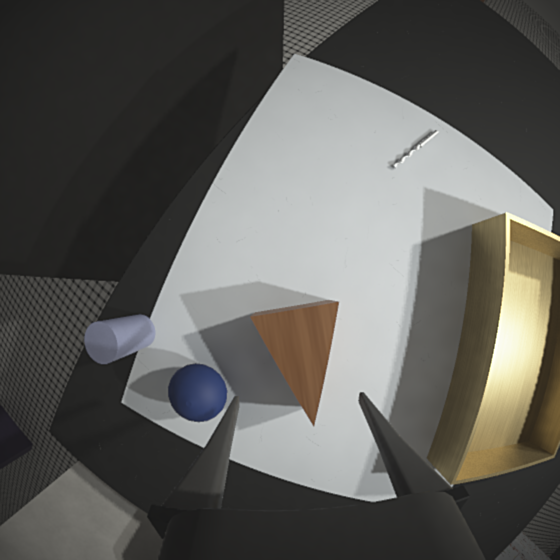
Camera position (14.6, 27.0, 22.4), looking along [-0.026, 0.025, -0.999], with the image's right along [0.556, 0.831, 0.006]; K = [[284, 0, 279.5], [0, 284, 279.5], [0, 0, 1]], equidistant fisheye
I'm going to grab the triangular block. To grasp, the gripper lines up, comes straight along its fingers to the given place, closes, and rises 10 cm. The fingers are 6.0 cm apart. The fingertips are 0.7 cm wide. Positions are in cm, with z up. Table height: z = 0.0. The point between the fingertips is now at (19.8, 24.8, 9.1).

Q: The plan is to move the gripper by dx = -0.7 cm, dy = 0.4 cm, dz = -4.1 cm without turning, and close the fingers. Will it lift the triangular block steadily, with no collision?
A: No
